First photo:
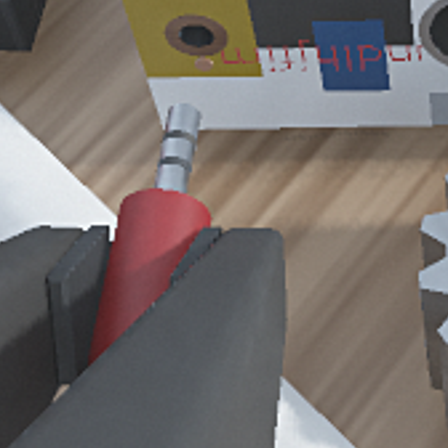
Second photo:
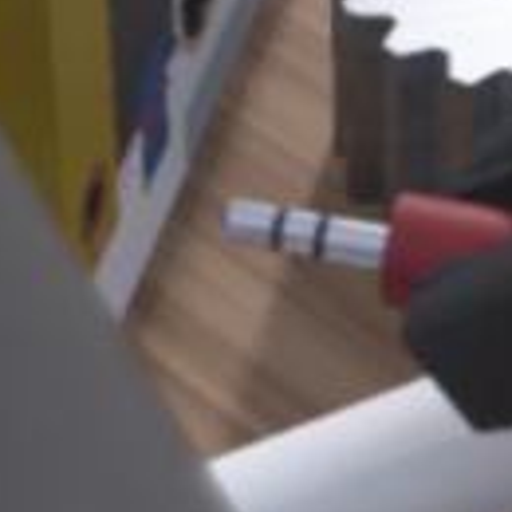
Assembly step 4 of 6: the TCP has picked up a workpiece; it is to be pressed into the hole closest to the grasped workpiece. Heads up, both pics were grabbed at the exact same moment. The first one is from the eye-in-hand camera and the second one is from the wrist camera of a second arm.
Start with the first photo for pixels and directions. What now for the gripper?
Tilt the workpiece's tail end 2° right, pivoting on its leading end. Then guide it straight in.
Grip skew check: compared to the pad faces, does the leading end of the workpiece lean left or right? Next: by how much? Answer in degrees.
0°
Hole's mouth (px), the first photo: [196, 35]
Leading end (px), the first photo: [185, 109]
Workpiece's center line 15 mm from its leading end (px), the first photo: [164, 222]
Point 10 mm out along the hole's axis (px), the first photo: [187, 103]
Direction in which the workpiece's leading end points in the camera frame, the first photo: [-0.01, -0.82, 0.58]
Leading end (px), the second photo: [226, 219]
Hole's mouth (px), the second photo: [93, 202]
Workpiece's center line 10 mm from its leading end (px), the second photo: [345, 241]
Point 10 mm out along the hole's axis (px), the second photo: [211, 221]
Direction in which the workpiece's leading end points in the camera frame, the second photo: [-0.93, -0.16, 0.32]
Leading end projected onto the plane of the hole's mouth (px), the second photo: [93, 197]
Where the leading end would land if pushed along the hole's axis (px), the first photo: [196, 32]
